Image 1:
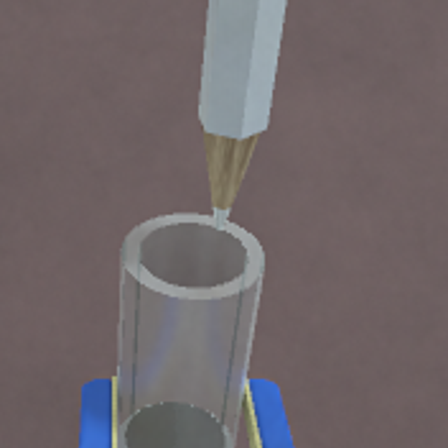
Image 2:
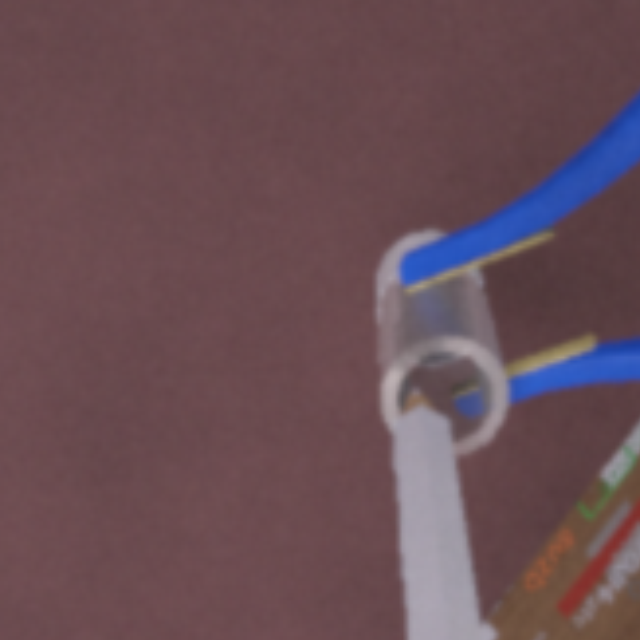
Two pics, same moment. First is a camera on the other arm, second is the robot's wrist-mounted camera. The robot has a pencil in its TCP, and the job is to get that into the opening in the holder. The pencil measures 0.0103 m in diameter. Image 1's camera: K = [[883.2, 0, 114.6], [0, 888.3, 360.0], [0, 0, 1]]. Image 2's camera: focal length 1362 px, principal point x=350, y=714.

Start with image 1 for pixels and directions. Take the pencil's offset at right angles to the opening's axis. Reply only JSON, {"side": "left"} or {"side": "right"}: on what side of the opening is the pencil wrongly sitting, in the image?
{"side": "right"}
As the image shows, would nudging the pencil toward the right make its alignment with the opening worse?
Yes
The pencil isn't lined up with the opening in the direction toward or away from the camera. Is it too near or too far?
Too far
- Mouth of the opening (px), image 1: x=193, y=254
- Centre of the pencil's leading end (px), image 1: x=219, y=228
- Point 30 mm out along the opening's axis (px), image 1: x=210, y=69
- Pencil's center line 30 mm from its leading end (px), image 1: x=241, y=42
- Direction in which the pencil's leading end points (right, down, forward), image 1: [-0.02, 0.73, 0.68]
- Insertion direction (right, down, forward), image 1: [-0.02, 0.73, 0.68]
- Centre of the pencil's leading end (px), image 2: x=416, y=391
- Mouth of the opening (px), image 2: x=445, y=398
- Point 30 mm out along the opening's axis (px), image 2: x=456, y=473
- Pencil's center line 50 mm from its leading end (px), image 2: x=431, y=524
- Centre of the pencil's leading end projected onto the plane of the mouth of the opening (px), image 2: x=415, y=386
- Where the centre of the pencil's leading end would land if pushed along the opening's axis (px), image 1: x=218, y=239
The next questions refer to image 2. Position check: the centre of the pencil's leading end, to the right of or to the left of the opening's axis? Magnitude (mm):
Left, 4.9 mm
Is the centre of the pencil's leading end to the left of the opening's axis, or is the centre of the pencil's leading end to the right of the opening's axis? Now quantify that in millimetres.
Left, 4.9 mm
